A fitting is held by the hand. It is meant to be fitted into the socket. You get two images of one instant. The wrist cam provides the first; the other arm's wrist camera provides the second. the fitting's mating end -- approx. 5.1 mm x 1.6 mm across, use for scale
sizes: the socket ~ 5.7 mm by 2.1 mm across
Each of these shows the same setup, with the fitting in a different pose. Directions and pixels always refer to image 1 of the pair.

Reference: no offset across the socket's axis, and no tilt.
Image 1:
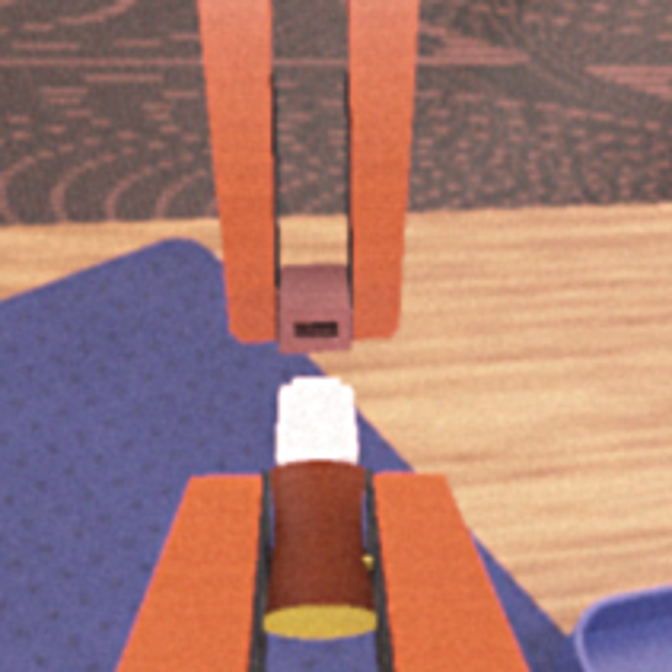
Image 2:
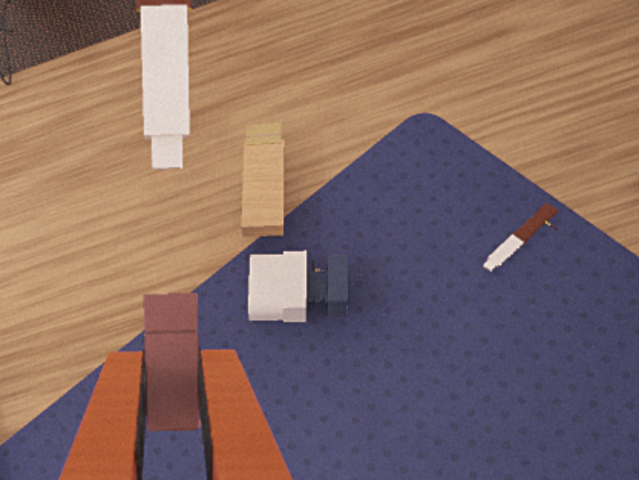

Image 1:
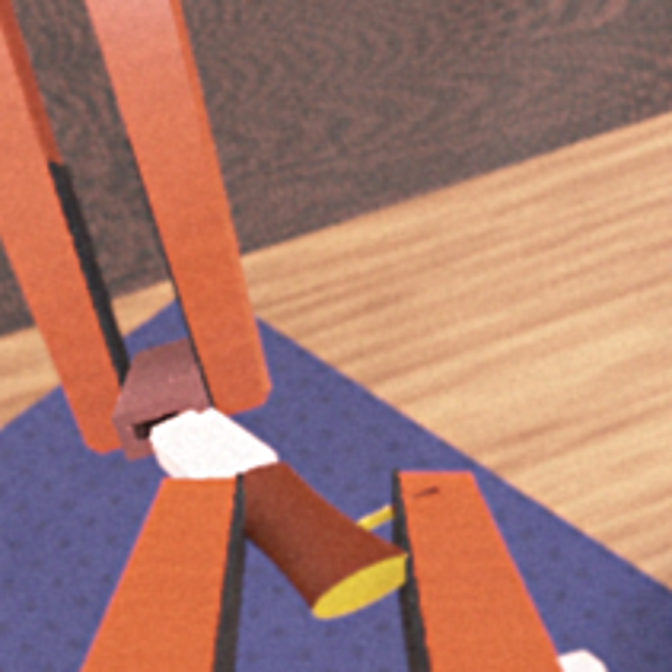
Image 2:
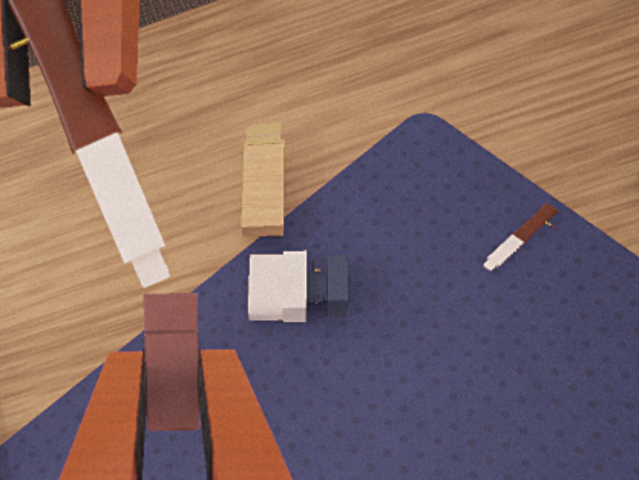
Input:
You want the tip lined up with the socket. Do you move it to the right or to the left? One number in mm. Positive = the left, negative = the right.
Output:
1.7
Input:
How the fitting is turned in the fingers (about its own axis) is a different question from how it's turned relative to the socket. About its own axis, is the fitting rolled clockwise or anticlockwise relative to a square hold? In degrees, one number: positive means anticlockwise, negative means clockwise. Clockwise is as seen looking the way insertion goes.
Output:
19
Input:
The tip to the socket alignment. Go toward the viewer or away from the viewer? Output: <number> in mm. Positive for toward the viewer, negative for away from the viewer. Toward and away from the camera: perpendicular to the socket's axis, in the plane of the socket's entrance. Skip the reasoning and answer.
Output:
-1.5
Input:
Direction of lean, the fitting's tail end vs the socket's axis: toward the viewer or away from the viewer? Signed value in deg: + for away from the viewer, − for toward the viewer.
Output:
-13
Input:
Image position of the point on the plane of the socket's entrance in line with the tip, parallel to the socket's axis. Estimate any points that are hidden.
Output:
(175, 419)

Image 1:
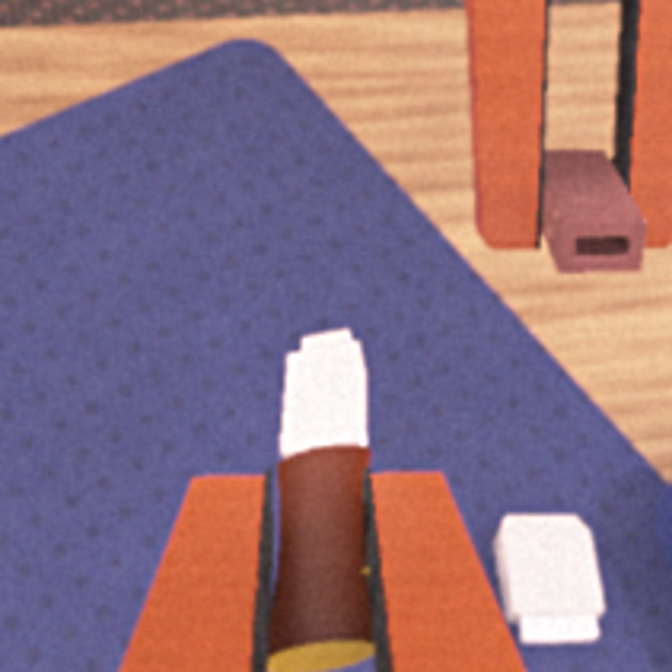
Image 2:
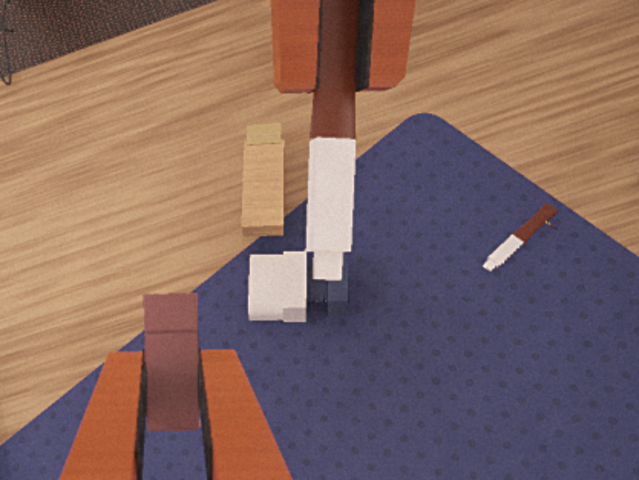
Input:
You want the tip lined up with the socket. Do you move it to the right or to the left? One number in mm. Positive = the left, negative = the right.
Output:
-31.1
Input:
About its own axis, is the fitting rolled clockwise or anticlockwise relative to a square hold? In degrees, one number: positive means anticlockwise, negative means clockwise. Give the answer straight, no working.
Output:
12
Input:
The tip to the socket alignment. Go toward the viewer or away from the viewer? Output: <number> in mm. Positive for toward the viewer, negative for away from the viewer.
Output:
1.6
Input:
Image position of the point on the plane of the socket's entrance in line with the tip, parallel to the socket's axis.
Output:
(326, 333)

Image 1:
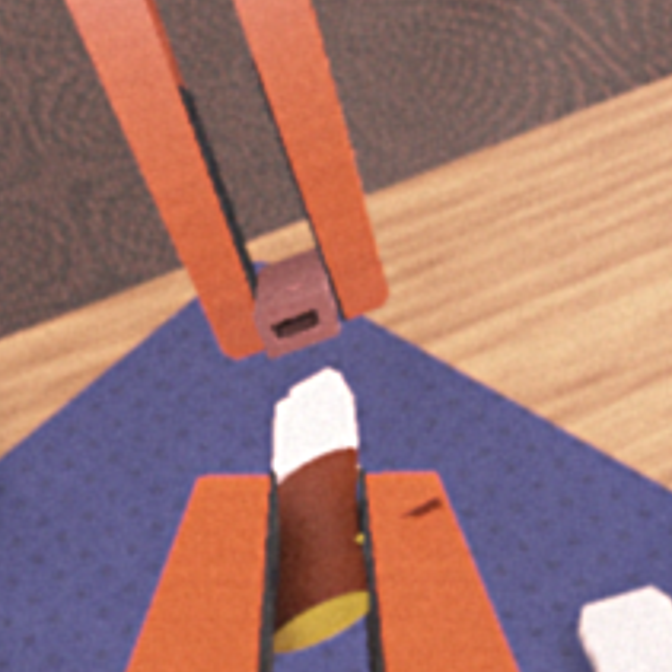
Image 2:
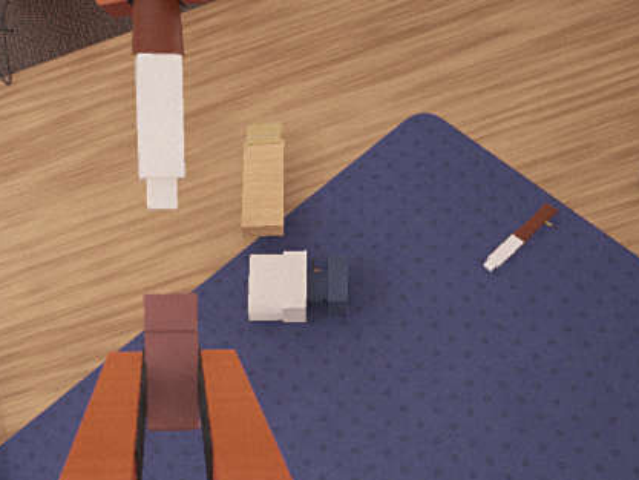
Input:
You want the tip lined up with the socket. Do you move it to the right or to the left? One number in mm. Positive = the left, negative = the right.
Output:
2.0
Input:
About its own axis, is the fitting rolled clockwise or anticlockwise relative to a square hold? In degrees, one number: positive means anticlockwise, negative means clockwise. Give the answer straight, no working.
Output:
30
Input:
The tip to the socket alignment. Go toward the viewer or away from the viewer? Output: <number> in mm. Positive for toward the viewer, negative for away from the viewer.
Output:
2.4
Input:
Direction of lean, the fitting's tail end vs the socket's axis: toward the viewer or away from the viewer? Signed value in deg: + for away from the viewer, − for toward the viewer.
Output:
0
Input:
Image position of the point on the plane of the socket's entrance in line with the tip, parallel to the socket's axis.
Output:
(312, 345)

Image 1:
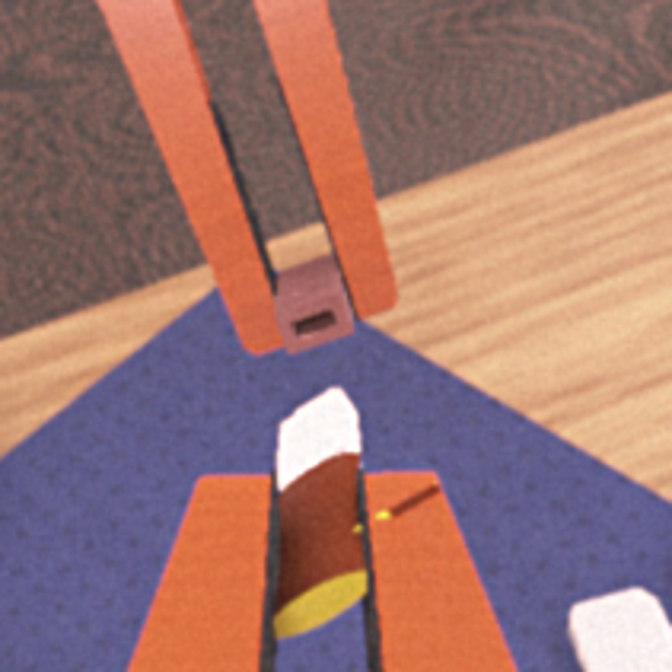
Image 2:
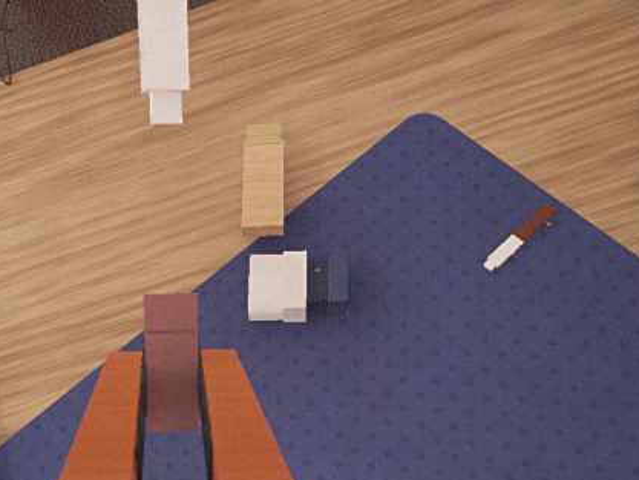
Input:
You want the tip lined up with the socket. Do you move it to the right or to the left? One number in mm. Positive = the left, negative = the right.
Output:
0.3
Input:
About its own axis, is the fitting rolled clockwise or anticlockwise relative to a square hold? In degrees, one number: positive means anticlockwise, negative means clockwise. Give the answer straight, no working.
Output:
31
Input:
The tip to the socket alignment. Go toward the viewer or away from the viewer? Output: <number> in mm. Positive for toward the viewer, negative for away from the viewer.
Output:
1.1
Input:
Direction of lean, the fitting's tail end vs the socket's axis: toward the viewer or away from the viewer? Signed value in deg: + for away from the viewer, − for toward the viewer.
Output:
-4
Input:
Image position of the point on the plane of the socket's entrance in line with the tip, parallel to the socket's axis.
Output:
(316, 332)

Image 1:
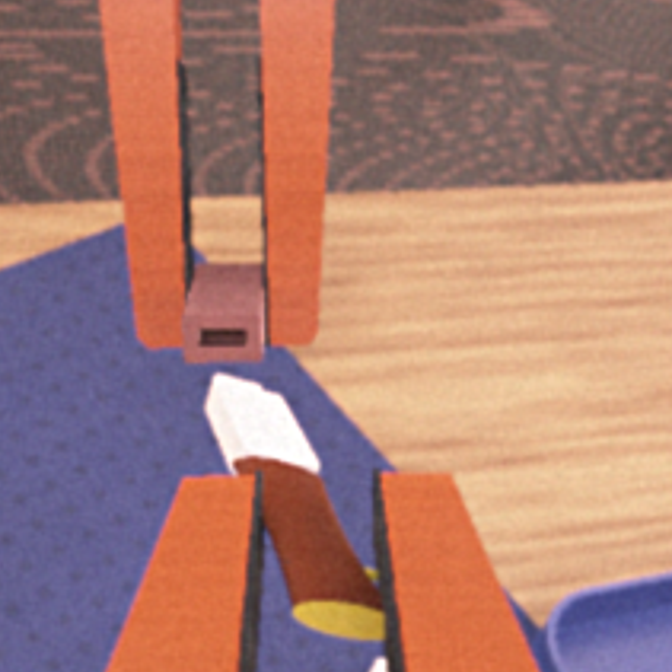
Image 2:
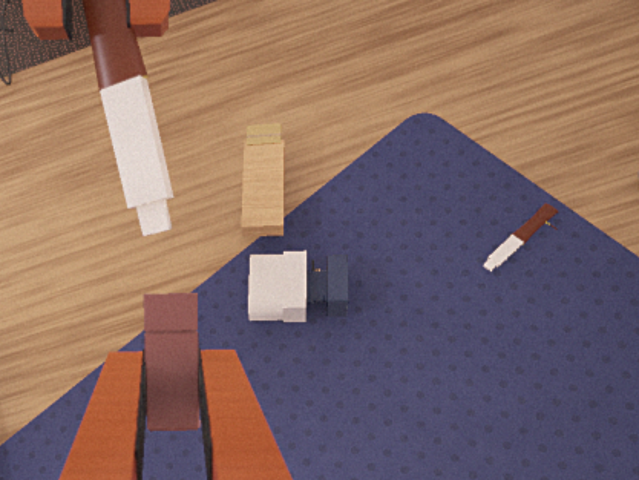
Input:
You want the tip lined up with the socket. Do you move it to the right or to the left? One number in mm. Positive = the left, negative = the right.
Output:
2.3
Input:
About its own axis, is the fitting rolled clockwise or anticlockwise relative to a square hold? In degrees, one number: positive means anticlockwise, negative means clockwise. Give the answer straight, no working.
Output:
-20
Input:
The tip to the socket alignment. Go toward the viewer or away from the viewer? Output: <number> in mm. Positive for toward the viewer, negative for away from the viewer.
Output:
1.6
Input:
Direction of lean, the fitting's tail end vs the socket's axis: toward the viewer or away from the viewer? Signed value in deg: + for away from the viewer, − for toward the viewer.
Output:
-3
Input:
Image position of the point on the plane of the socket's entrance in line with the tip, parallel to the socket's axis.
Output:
(239, 355)
